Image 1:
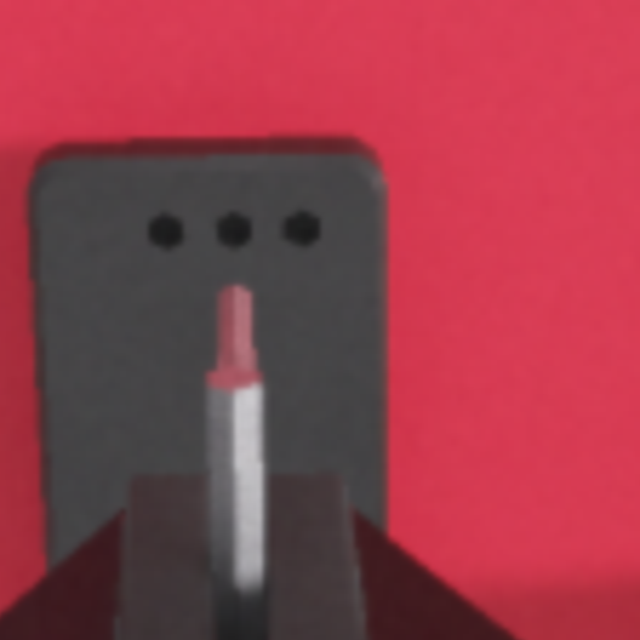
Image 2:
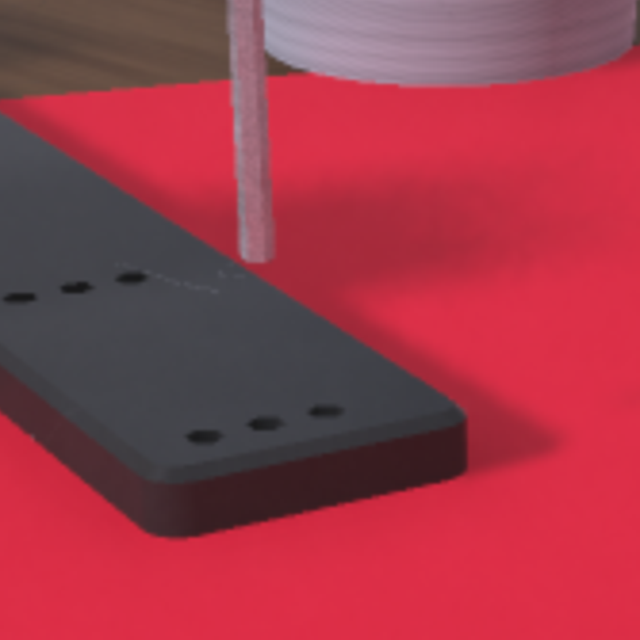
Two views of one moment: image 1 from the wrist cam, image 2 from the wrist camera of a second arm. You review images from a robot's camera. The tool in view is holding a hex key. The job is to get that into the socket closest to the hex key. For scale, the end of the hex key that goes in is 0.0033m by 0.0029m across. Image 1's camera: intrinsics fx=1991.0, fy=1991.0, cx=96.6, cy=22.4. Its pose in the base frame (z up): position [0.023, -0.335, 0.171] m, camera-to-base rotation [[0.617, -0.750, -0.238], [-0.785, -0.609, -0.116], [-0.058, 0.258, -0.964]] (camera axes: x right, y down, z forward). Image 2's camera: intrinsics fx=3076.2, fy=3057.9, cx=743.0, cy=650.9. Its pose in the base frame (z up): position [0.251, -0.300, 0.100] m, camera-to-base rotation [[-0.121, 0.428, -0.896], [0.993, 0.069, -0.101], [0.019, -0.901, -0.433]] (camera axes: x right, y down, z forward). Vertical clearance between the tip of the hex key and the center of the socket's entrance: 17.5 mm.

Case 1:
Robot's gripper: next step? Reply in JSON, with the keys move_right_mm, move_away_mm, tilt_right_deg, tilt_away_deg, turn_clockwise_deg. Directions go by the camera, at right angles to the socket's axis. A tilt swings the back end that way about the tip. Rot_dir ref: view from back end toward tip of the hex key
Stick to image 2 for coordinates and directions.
{"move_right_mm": 0.0, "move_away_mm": -0.1, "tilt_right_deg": 0, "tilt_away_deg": 0, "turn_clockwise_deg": 0}
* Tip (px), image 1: x=234, y=300
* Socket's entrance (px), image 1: x=233, y=230
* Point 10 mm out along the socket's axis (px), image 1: x=234, y=268
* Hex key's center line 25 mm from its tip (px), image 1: x=237, y=425
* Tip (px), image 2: x=257, y=259
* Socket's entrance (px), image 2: x=266, y=423
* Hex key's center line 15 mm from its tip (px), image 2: x=250, y=111
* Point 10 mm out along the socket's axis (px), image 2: x=261, y=330
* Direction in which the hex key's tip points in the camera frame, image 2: [-0.02, 0.90, 0.43]
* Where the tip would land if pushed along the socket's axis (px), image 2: x=266, y=423
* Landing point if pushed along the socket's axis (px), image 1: x=233, y=231
